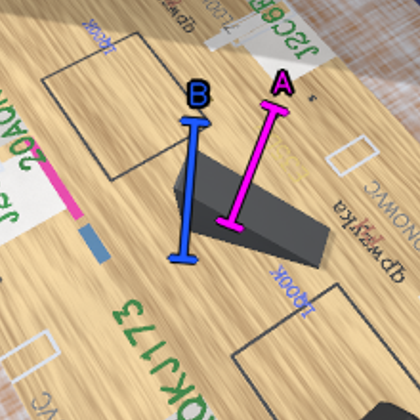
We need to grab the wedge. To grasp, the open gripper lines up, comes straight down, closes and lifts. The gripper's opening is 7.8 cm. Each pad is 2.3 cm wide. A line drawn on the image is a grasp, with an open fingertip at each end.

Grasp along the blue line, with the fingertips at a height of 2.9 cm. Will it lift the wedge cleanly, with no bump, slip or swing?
Yes
